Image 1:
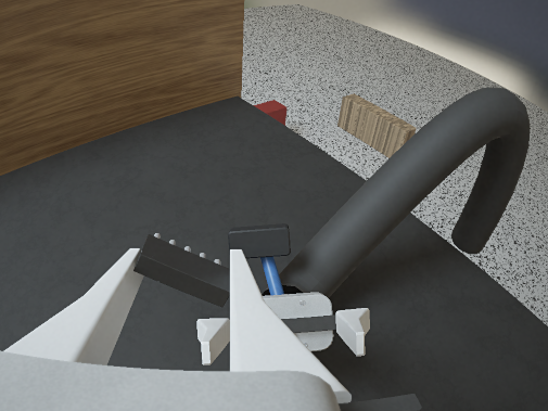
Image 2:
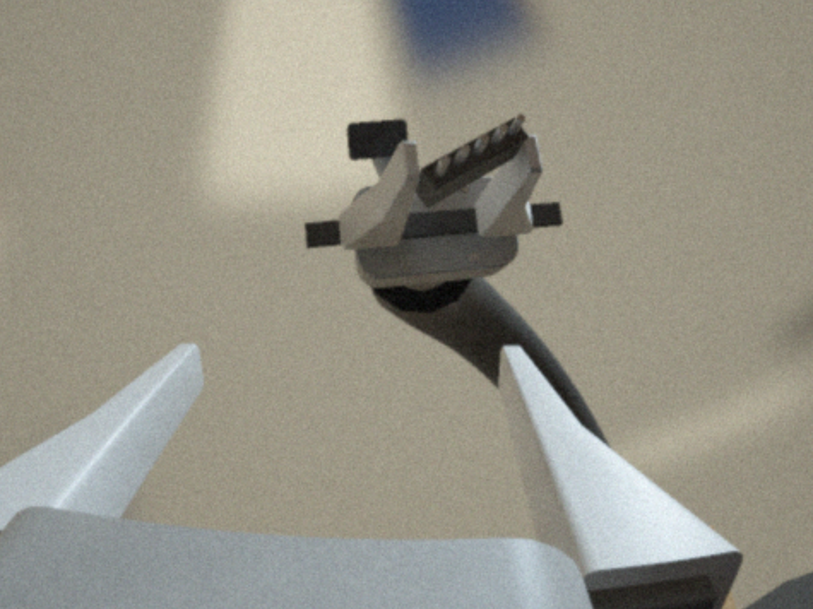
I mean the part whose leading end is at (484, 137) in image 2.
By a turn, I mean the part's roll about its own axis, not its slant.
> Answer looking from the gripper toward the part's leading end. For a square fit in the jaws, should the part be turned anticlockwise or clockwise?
Anticlockwise
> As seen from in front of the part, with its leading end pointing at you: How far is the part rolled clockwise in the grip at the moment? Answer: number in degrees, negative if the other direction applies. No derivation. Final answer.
-26.6
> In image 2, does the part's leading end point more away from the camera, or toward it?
Toward
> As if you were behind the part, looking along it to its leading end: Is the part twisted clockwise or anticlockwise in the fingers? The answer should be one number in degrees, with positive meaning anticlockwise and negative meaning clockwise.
-26.6
